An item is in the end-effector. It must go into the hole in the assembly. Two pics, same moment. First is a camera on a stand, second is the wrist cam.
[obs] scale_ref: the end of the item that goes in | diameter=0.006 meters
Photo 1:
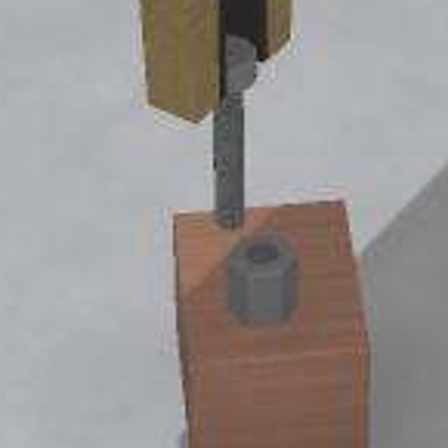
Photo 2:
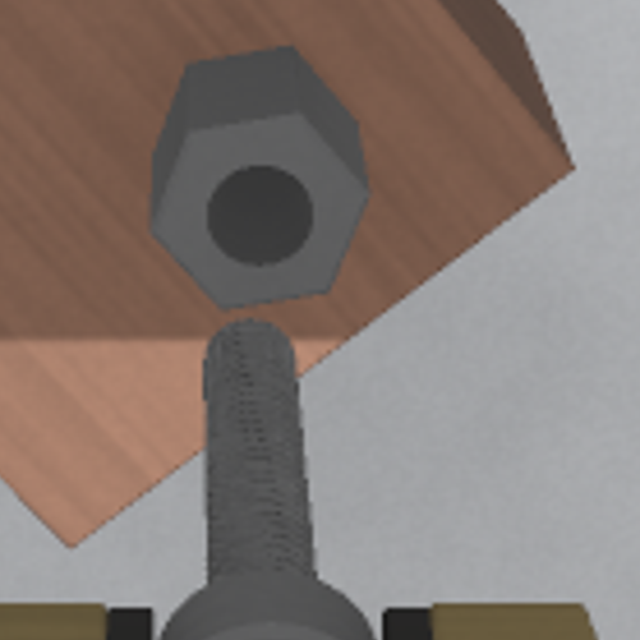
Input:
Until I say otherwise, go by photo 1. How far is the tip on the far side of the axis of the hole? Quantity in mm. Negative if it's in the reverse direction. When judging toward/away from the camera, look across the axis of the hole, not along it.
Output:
5
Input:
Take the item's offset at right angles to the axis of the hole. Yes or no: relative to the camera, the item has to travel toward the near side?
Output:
Yes
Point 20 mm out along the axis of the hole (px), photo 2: [269, 346]
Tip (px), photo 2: [249, 359]
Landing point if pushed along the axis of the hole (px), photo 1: [230, 237]
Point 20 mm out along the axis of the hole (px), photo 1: [261, 176]
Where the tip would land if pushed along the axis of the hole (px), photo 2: [248, 333]
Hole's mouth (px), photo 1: [262, 253]
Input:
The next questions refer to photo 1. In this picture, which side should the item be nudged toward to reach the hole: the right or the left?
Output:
It should be nudged toward the right.
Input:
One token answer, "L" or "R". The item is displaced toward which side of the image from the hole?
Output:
L
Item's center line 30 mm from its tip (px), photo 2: [262, 595]
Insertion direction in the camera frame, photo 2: [0.00, -0.48, 0.88]
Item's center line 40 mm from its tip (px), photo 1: [227, 64]
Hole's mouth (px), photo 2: [260, 216]
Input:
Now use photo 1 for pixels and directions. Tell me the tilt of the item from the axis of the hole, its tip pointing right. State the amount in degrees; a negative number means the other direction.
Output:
0
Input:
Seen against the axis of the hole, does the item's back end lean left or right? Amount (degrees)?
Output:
0°
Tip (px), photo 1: [230, 222]
